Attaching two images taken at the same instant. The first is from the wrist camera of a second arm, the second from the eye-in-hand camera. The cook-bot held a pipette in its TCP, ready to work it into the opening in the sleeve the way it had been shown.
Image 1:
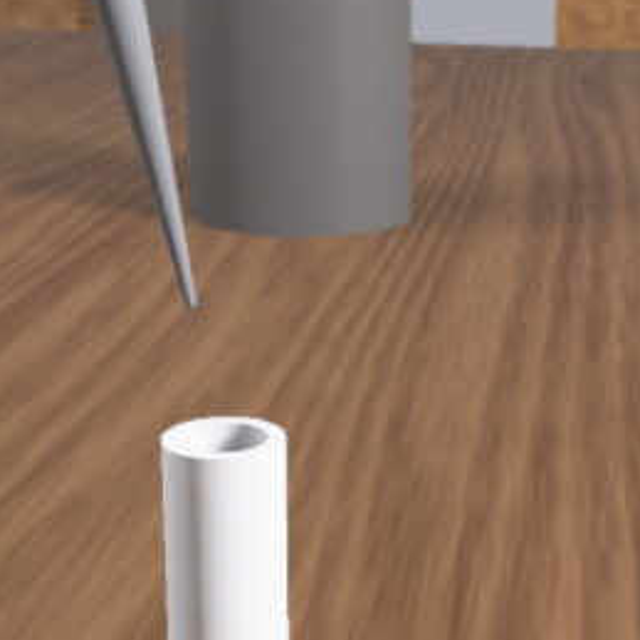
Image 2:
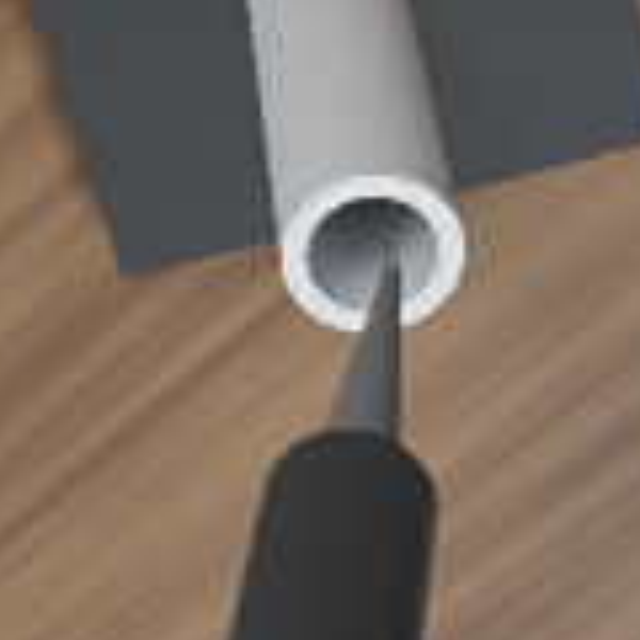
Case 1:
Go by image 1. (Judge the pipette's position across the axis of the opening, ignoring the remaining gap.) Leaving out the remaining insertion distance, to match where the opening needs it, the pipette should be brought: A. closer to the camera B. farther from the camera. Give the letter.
A
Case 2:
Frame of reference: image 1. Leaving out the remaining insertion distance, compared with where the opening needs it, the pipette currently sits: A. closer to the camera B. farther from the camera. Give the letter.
B
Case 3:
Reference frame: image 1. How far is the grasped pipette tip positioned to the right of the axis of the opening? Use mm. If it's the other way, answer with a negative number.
-2.9
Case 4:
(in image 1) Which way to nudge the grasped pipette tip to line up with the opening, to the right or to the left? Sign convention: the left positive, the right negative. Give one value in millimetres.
-2.9
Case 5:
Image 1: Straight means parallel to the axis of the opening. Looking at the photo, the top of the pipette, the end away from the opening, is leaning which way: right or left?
left
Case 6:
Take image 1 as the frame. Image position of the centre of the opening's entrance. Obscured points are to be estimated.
[223, 437]
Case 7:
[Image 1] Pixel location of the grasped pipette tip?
[191, 305]
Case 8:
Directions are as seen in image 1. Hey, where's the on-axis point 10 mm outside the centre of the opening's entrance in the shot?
[221, 342]
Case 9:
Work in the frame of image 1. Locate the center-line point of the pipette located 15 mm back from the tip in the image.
[156, 161]
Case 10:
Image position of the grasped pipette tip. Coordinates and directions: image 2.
[392, 271]
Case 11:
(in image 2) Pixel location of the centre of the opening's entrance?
[372, 254]
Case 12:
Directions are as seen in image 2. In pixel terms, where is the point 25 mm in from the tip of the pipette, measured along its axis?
[365, 419]
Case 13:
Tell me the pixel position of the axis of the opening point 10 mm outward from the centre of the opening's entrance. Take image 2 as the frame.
[385, 324]
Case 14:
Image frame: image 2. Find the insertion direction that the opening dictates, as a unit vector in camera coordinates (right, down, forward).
[0.14, -0.48, 0.86]
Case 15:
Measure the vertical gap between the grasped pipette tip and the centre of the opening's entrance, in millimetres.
12.6
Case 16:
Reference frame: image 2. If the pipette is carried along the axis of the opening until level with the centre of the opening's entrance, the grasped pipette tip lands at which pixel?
[376, 184]
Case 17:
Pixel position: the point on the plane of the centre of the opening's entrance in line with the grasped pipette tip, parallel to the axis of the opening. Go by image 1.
[194, 423]
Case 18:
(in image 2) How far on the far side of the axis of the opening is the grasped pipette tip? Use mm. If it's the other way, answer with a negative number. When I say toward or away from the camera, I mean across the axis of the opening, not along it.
-5.3
